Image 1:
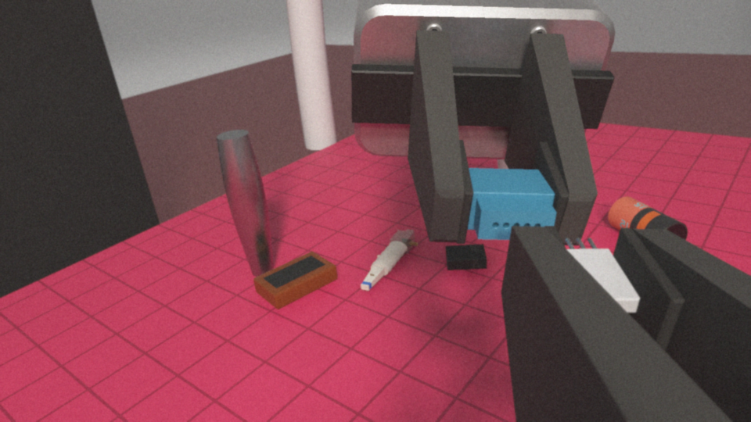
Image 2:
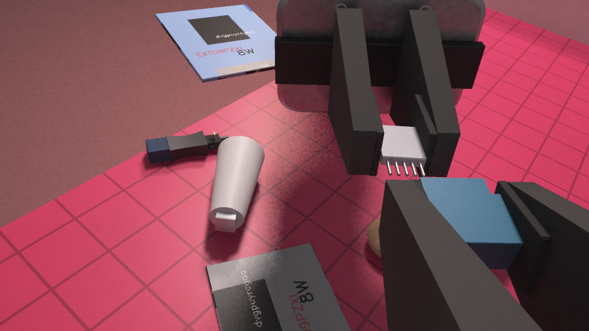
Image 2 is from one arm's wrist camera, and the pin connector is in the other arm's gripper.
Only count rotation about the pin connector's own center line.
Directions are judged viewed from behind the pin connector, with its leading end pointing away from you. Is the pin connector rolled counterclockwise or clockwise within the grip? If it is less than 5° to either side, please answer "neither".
neither

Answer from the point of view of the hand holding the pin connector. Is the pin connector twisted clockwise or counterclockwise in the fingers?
Counterclockwise
